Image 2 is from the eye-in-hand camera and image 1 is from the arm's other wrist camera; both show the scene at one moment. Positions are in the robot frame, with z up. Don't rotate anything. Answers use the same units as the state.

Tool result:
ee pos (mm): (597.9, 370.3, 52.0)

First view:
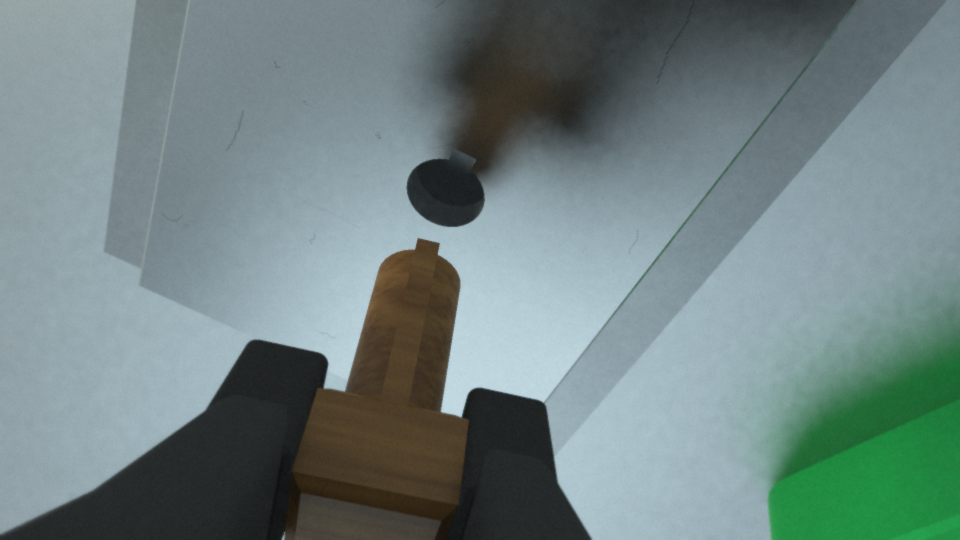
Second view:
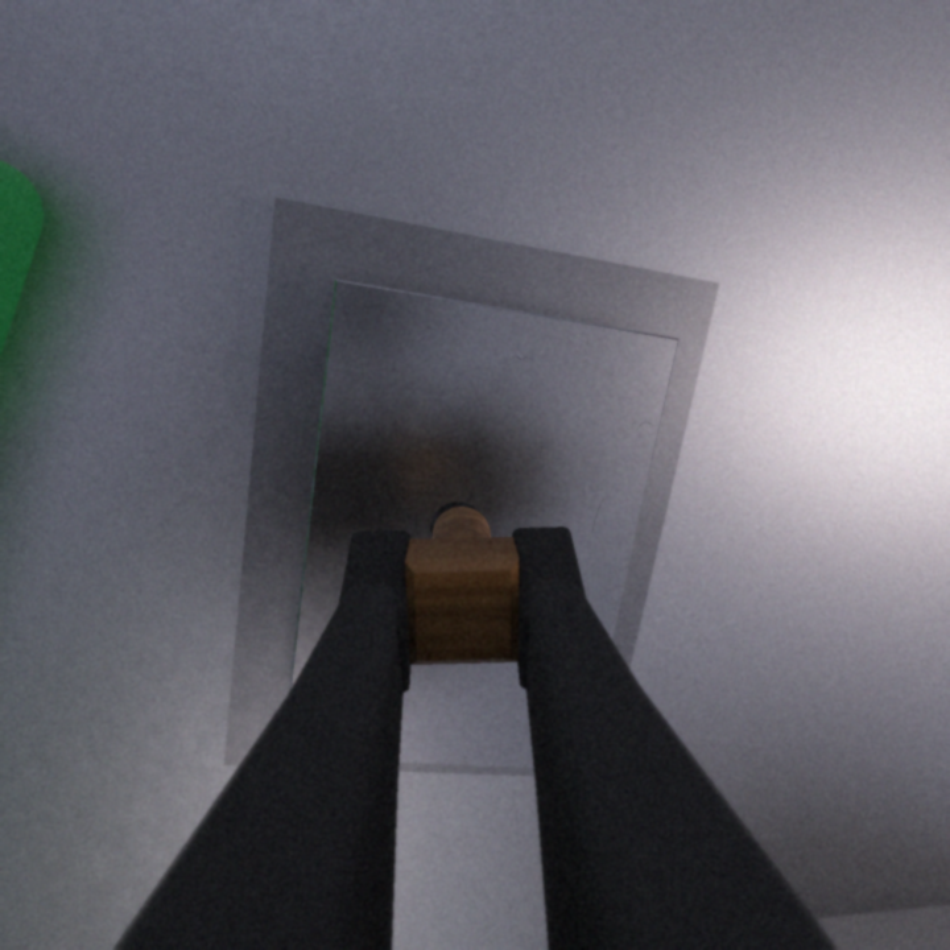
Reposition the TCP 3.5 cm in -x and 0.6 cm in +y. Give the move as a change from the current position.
(-35.0, 6.0, 0.0)

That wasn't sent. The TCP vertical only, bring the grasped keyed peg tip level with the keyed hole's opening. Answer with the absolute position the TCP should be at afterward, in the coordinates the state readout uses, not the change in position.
(597.9, 370.3, 39.7)
